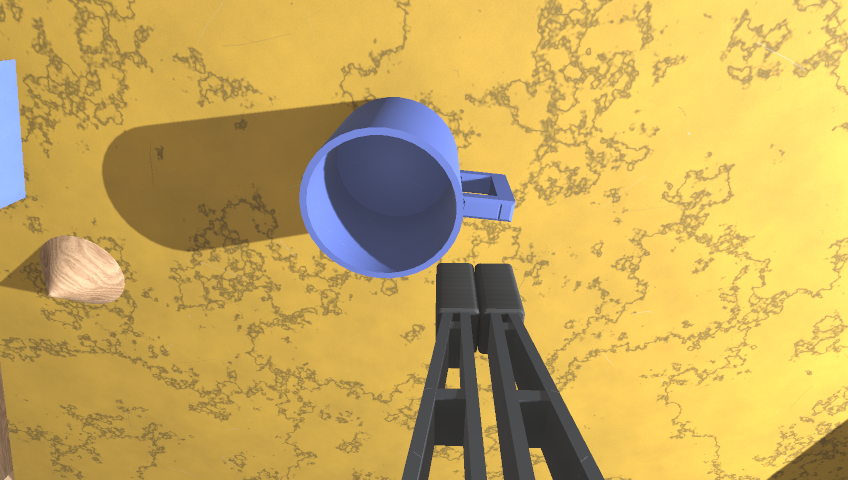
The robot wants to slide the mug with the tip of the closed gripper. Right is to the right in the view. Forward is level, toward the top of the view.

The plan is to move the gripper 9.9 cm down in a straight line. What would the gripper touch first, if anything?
The mug
